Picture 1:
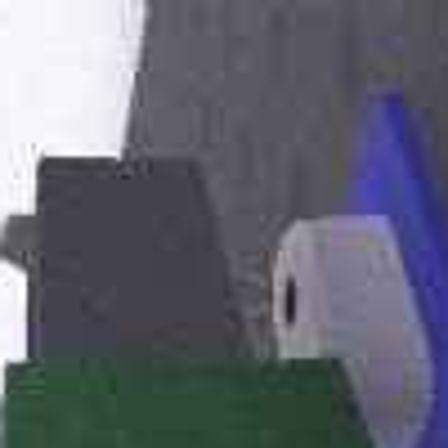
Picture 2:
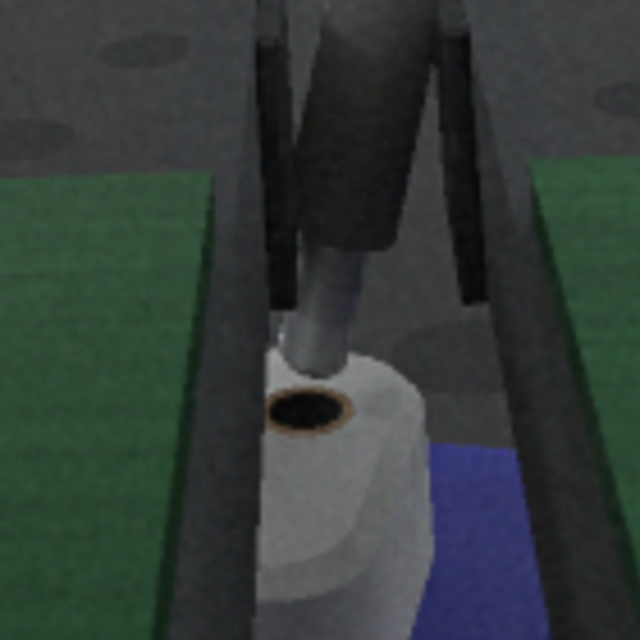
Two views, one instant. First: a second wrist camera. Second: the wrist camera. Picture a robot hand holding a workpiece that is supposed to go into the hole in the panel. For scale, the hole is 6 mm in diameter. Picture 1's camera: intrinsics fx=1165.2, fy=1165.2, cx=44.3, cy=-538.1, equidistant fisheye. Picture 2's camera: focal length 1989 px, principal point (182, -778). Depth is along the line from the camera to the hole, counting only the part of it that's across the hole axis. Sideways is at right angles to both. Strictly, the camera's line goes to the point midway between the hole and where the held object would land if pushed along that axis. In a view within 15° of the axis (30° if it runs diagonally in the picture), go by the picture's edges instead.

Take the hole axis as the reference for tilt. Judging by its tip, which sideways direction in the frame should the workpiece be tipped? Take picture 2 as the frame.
Right
